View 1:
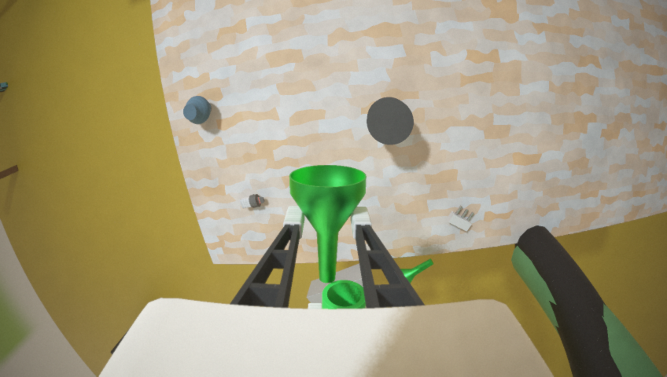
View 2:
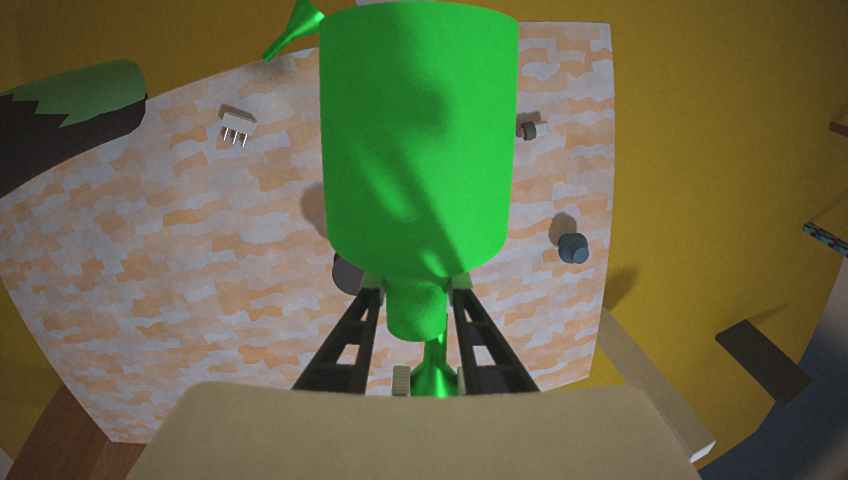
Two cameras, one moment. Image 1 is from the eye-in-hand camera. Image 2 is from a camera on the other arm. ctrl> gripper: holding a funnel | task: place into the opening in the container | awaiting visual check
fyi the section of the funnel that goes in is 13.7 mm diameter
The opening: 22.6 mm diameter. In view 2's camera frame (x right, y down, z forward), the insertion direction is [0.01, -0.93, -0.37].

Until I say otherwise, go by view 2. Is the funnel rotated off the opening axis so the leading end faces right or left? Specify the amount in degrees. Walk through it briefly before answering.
Leading end at (437, 314)
50 mm back along its center line: (433, 378)
If it were straight, that would be at (434, 383)
The difference has a component of 0.8 px left
At about 1.66 px/mm, that's 0.8 / 1.66 = 0.5 mm
Its back end leans asin(0.5 / 50) = 1° that way, so its leading end points right
=> 1 degree right

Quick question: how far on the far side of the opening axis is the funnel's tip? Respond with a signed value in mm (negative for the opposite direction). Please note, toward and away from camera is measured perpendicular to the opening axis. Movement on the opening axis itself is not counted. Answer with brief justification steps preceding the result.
View 2: leading end at (437, 314), opening at (416, 324)
View 1: leading end at (327, 278), opening at (344, 294)
Let g be the gap along the axis, d the offset away from view 2's camera, and s the offset to the right in view 2
s ≈ 10.6 mm
In view 2 it looks -5.4 mm out along the axis: 0.82 g - 0.57 d + 0.02 s = -5.4
In view 1 it looks 10.4 mm out along the axis: 0.71 g + 0.7 d - 0.08 s = 10.4
Solving: g = 2.5 mm, d = 13.5 mm
=> +13.5

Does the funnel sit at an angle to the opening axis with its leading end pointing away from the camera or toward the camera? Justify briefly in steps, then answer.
Leading end at (437, 314)
50 mm back along its center line: (433, 378)
If it were straight, that would be at (434, 383)
The difference has a component of 4.7 px away from the camera
At about 1.11 px/mm, that's 4.7 / 1.11 = 4.2 mm
Its back end leans asin(4.2 / 50) = 5° that way, so its leading end points toward the camera
=> toward

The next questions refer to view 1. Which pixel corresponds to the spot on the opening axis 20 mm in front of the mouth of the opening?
(345, 271)

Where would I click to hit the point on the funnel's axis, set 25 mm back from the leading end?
(327, 247)

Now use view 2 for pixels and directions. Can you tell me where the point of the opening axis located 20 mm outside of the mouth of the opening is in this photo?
(416, 356)

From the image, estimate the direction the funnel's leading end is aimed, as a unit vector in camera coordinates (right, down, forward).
[0.01, -0.89, -0.45]

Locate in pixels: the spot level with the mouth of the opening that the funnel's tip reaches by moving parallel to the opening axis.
(437, 310)

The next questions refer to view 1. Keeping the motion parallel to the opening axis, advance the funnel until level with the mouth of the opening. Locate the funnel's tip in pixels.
(327, 281)
